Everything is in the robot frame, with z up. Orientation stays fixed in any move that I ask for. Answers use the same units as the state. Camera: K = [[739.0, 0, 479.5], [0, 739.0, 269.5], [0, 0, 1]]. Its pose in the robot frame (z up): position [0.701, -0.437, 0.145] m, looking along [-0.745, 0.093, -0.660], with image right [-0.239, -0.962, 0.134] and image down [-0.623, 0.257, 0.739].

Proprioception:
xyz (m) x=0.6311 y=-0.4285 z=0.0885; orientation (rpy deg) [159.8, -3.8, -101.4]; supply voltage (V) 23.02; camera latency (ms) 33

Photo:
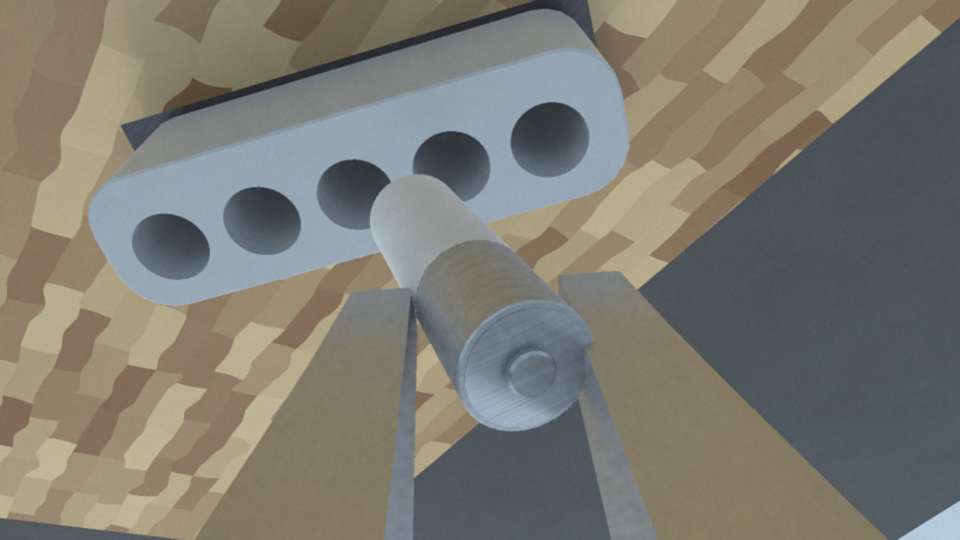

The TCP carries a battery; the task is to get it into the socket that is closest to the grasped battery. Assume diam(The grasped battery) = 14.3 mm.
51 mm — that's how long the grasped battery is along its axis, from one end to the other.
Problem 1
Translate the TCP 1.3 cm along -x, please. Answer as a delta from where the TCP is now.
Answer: x=-0.0130 y=0.0000 z=0.0000
